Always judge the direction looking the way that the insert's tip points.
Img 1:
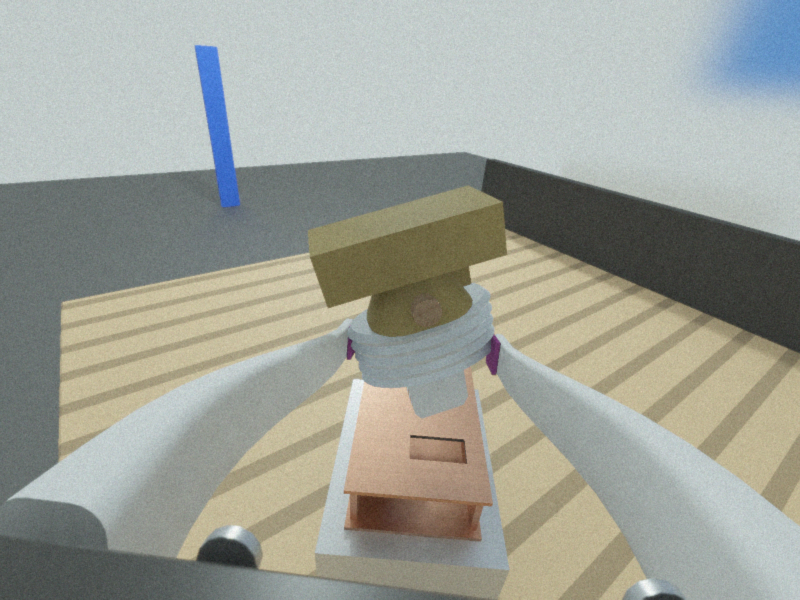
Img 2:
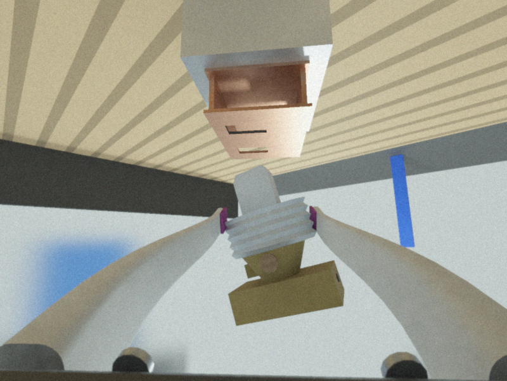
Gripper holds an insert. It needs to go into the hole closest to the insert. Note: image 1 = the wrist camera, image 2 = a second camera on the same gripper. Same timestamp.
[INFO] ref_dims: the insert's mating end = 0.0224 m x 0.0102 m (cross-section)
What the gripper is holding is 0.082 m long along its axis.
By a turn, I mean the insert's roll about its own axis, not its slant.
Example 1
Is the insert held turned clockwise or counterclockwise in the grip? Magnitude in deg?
18° counterclockwise
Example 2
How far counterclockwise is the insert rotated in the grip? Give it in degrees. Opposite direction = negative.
18
